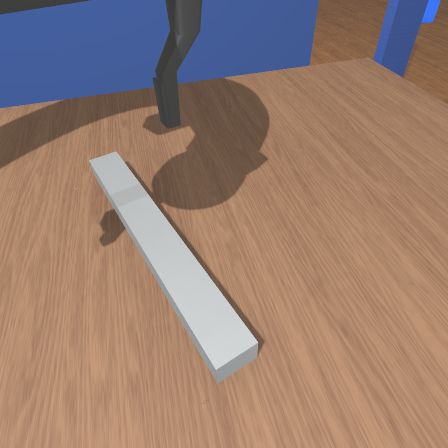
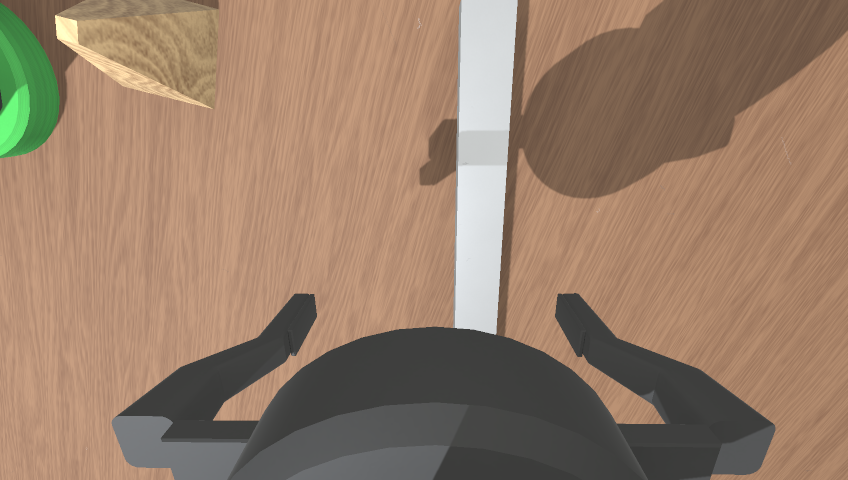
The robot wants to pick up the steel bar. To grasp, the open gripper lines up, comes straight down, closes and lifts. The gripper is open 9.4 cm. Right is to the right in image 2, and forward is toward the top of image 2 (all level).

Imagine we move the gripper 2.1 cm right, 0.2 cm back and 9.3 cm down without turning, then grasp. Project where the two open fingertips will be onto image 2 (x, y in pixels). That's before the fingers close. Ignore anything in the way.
(393, 232) and (545, 231)

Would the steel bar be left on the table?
No

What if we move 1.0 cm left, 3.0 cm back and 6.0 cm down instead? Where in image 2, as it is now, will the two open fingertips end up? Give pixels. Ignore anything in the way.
(334, 298) and (499, 298)

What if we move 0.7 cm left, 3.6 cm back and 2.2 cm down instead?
(323, 348) and (519, 349)
